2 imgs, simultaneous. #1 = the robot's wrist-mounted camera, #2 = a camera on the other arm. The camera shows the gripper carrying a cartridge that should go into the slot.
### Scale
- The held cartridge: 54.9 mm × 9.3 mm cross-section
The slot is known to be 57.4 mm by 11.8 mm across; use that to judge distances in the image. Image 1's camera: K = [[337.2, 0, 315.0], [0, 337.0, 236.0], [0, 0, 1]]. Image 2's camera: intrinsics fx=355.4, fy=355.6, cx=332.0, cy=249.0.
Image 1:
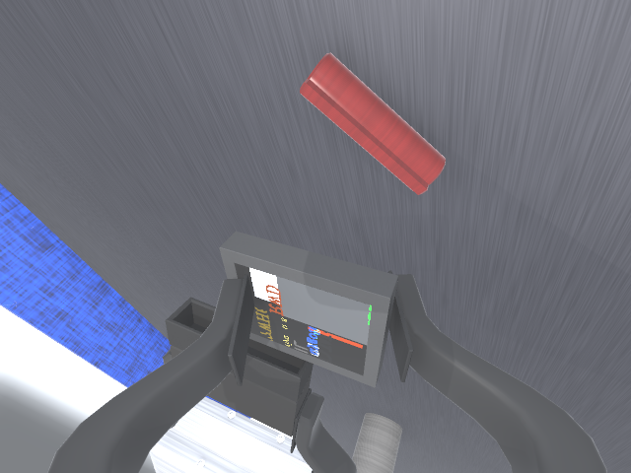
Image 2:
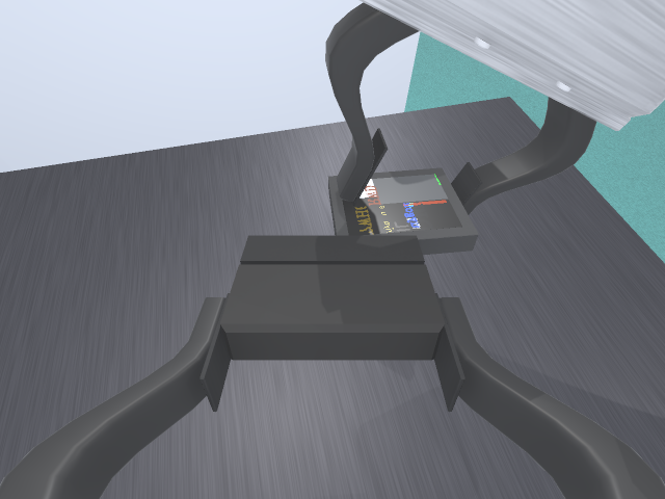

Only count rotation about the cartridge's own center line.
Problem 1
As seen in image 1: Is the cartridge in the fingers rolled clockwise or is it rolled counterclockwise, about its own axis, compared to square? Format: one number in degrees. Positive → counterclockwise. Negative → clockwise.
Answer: -25
